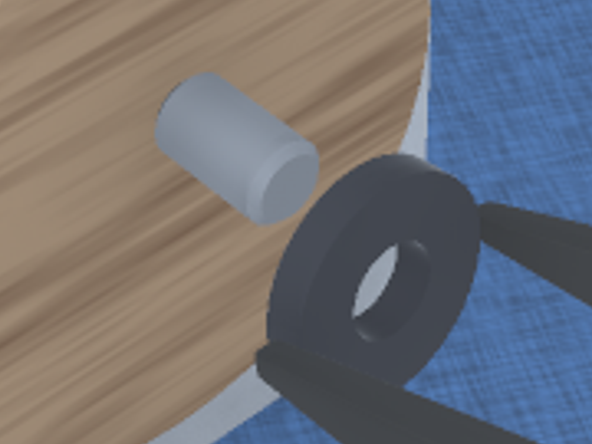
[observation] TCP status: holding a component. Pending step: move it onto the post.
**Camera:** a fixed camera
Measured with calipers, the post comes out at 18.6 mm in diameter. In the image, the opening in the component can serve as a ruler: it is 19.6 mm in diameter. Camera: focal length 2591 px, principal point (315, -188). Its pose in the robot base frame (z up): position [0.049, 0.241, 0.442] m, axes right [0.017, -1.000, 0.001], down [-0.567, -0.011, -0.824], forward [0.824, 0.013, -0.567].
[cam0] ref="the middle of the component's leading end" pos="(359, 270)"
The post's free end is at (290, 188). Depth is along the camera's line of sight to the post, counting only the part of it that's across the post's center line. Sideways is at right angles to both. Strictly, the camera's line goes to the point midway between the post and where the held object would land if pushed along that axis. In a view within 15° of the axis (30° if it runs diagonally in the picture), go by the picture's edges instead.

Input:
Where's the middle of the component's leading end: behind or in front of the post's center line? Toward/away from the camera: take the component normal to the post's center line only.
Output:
In front
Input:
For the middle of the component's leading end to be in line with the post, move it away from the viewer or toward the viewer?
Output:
Away
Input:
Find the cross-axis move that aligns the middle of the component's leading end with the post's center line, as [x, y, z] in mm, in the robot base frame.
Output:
[4.7, -5.0, -2.0]
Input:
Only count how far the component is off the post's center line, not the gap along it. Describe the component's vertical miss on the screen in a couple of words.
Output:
Too far down
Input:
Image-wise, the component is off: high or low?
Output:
Low
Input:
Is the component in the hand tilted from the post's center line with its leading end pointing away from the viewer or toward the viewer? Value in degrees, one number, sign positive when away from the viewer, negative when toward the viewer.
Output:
4
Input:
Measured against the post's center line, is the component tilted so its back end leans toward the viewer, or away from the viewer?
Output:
Toward
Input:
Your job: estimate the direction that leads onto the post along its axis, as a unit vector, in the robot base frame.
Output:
[0.73, 0.69, 0.00]
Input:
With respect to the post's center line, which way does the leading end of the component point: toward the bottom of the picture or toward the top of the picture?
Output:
Down
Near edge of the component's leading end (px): (297, 225)
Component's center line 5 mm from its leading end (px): (378, 282)
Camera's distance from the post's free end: 49.9 cm
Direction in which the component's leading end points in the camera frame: [-0.69, -0.31, 0.65]
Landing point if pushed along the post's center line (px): (263, 197)
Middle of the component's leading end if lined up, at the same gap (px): (386, 261)
